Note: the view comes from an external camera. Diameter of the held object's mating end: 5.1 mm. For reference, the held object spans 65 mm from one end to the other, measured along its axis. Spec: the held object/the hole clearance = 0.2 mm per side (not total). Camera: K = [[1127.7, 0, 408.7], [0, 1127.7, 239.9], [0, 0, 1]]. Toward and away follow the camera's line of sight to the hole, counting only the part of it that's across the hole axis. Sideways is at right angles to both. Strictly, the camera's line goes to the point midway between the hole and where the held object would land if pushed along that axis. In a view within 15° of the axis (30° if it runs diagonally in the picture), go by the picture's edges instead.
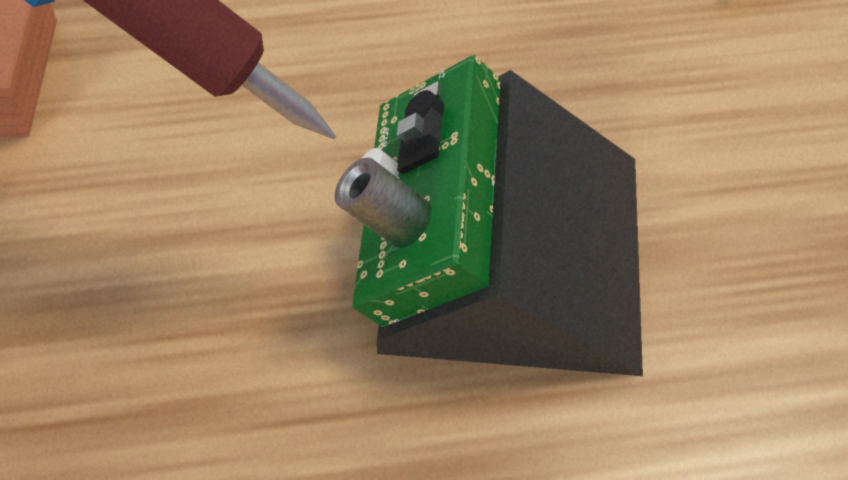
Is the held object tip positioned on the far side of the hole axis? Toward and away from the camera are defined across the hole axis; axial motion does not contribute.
Yes

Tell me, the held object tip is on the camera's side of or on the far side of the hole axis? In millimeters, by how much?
Far side, 7.3 mm

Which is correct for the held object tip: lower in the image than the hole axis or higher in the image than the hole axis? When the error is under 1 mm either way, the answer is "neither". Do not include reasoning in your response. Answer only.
Higher

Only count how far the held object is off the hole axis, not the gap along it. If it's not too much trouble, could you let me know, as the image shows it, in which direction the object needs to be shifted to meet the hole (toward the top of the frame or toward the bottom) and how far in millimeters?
Toward the bottom of the frame, 4.2 mm

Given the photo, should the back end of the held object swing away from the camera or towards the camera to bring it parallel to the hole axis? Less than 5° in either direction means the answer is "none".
Towards

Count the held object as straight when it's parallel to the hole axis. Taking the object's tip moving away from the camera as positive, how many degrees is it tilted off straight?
-15°
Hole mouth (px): (355, 182)
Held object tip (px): (335, 137)
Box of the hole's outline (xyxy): [344, 169, 366, 195]
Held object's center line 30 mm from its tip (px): (199, 35)
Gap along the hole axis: 4.7 mm
